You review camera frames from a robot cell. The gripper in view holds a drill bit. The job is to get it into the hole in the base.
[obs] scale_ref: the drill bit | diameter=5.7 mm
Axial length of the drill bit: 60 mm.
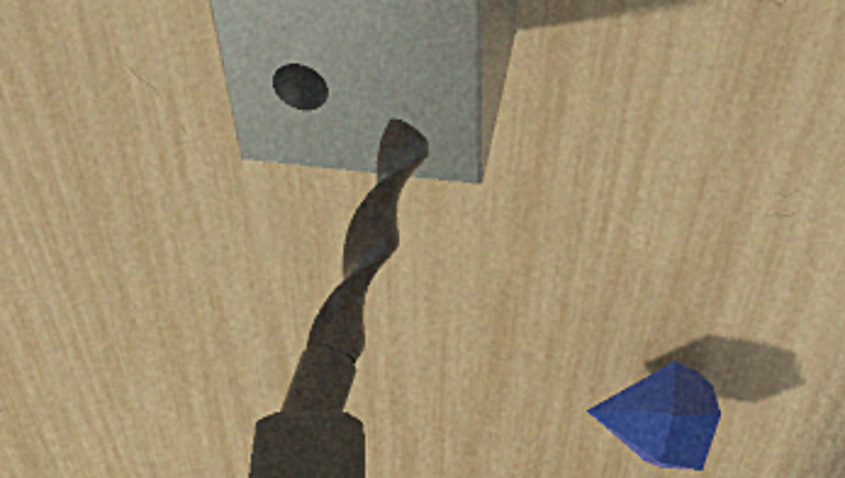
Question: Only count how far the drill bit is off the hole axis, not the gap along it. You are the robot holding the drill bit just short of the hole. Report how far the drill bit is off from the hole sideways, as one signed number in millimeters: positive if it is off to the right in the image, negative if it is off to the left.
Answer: +13.5 mm
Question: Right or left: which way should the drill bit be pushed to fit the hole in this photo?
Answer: It should be pushed to the left.
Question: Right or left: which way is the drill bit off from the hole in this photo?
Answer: It's off to the right.
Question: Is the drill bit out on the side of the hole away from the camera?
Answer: No
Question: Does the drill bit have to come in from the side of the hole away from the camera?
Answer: No
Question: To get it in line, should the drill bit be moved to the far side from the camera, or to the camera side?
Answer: To the far side from the camera, 7.6 mm.
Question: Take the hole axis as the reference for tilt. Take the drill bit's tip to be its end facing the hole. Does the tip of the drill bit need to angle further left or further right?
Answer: Further left
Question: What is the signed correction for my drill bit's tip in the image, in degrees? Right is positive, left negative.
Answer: -2.8°
